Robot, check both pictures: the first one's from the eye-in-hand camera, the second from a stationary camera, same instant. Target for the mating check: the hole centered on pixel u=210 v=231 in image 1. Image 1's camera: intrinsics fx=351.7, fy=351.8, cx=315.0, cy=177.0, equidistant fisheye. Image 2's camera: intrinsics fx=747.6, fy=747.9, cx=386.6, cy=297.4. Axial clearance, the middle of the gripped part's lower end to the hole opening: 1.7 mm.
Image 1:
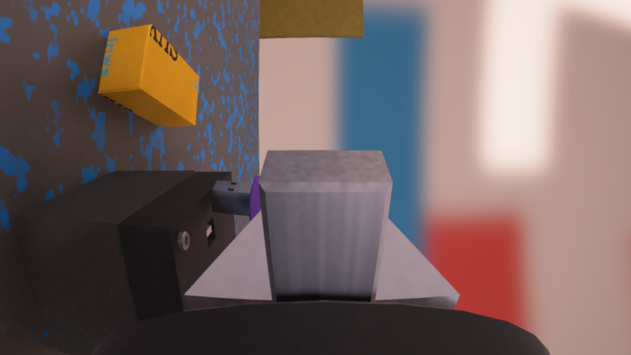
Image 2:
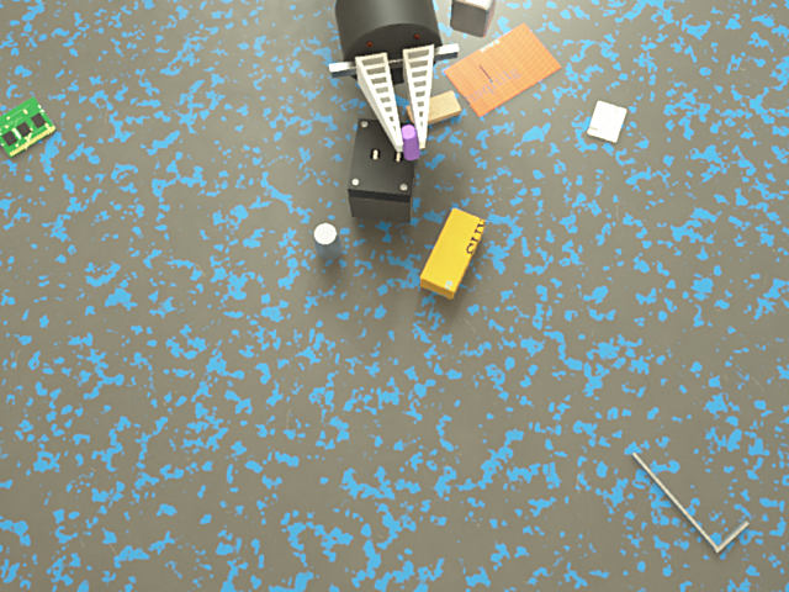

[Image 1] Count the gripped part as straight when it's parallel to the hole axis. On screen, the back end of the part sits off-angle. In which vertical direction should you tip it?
Up
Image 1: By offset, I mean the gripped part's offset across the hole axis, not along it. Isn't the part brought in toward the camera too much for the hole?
Yes
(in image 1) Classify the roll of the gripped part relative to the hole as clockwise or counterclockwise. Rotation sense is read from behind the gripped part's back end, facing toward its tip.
counterclockwise
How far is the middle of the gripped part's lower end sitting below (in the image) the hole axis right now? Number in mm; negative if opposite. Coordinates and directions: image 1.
-11.4
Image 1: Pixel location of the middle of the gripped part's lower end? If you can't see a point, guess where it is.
[214, 194]
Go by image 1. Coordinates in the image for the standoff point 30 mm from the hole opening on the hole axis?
[307, 233]
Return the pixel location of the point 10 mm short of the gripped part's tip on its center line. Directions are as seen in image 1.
[246, 198]
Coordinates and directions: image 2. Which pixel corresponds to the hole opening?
[398, 156]
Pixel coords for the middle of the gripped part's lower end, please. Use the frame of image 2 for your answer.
[413, 159]
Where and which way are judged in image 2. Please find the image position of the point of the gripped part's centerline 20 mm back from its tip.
[410, 146]
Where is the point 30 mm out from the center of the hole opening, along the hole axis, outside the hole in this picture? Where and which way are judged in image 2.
[397, 136]
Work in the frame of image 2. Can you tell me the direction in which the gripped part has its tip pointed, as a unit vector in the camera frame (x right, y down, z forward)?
[0.12, 0.30, 0.95]
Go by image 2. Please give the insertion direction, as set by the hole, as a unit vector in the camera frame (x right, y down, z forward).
[0.03, 0.29, 0.96]
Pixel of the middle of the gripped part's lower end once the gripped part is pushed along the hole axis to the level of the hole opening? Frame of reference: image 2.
[413, 160]
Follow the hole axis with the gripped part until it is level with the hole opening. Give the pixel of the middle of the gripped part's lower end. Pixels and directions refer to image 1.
[209, 194]
